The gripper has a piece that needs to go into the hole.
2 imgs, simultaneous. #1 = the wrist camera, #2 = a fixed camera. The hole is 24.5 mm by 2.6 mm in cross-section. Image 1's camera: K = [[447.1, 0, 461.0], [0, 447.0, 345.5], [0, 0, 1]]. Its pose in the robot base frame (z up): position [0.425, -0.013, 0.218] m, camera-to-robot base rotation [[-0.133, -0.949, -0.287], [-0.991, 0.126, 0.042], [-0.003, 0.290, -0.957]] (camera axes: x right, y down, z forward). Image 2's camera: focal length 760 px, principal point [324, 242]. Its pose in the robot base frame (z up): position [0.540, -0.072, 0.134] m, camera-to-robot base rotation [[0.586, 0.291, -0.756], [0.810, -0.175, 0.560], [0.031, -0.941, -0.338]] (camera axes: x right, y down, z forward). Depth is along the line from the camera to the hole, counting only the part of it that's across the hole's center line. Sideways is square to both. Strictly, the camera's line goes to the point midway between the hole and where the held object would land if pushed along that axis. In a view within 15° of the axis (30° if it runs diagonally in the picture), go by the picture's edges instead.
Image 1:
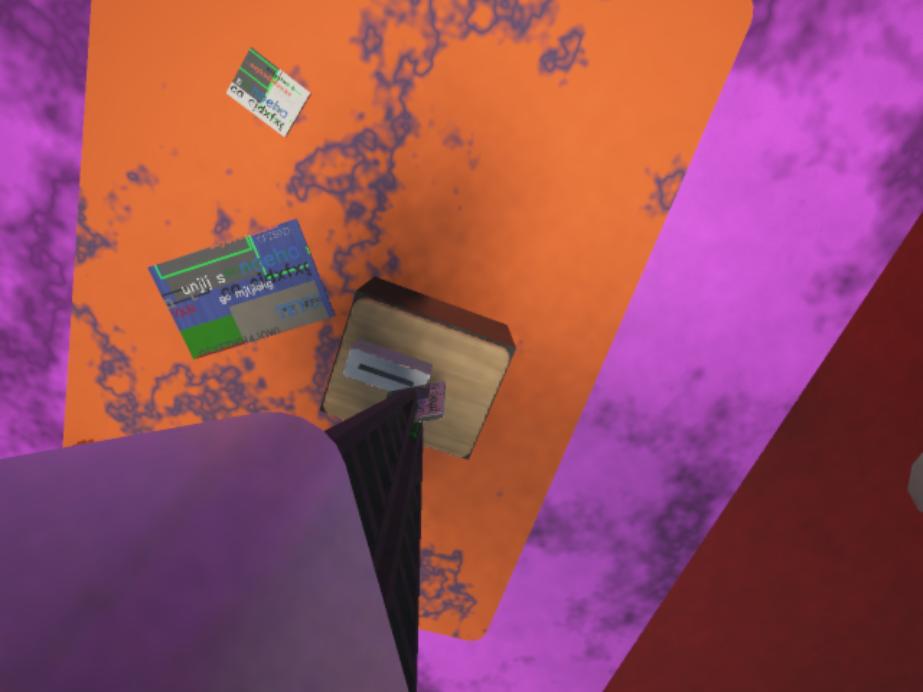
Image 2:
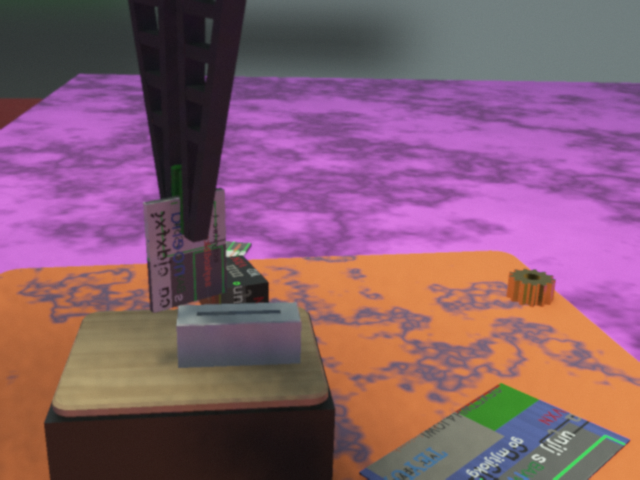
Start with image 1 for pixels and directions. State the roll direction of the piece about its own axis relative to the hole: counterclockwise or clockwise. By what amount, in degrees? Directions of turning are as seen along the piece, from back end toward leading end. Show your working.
Across its leading end, its midline runs from [389, 393] to [445, 383]
Matched to the hole, that would run from [389, 379] to [443, 397]
So it's rolled about 31° counterclockwise
Answer: Counterclockwise, 31°
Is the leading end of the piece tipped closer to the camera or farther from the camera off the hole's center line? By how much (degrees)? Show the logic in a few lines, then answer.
If it were straight, the piece would be seen about 23° from end-on
It's seen about 22° from end-on
Its back end leans 23 - 22 = 1° closer to the camera, so its leading end points farther from the camera
Answer: Farther, 1°
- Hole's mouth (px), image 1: [386, 375]
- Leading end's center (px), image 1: [416, 388]
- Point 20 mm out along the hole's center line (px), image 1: [377, 393]
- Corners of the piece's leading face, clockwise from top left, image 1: [388, 391], [444, 380], [445, 385], [389, 395]
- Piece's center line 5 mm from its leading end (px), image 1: [415, 392]
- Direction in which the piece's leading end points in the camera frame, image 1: [-0.01, -0.27, 0.96]
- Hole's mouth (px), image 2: [238, 312]
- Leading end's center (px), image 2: [189, 301]
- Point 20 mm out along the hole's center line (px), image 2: [238, 248]
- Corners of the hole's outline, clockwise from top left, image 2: [196, 312], [280, 309], [280, 313], [196, 315]
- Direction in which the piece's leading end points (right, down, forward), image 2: [-0.02, 0.93, 0.36]
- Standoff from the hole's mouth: 4.4 mm
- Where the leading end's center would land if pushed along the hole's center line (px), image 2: [190, 315]
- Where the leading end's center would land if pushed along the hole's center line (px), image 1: [418, 384]
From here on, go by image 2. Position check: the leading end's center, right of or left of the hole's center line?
Left
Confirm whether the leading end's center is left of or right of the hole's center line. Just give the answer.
Left
